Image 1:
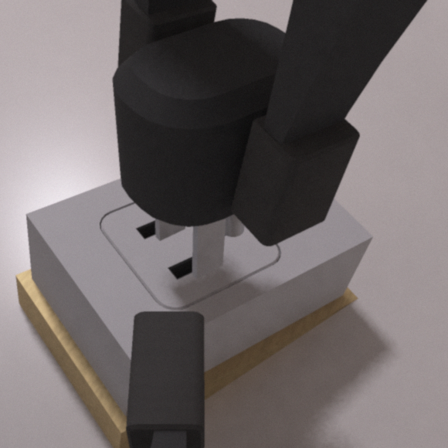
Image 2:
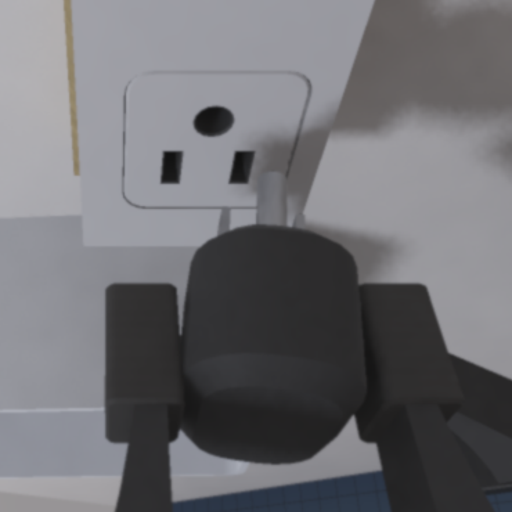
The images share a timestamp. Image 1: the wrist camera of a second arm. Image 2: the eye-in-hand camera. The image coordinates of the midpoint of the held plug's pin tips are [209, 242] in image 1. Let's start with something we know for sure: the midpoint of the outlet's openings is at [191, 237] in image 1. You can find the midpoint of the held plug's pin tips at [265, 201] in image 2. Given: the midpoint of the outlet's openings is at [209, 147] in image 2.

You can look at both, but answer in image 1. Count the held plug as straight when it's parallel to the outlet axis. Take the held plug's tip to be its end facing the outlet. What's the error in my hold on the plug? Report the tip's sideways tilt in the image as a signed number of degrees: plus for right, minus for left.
7°
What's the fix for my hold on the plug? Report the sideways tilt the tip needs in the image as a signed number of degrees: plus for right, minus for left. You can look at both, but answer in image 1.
-7°
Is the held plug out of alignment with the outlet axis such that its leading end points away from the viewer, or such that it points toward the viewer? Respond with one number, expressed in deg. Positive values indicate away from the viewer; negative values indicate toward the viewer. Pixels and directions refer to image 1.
-4
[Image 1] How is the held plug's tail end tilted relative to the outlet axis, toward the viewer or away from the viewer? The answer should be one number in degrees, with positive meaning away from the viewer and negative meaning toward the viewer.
4
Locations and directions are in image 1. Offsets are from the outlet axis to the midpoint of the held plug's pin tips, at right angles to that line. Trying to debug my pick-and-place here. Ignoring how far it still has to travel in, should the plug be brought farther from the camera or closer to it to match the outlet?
Farther
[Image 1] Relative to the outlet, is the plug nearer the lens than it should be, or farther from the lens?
Nearer
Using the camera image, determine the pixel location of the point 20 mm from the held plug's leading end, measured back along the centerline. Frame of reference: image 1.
[212, 162]
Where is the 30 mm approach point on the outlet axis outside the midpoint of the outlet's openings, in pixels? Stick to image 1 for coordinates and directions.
[211, 132]
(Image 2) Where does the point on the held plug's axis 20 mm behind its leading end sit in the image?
[264, 301]
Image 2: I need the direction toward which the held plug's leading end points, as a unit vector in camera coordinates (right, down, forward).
[0.13, -0.82, 0.56]
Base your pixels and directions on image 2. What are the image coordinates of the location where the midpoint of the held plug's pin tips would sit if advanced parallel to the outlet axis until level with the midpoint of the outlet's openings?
[258, 161]
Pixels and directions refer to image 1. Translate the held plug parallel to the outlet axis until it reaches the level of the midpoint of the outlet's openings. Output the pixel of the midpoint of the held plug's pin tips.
[202, 271]
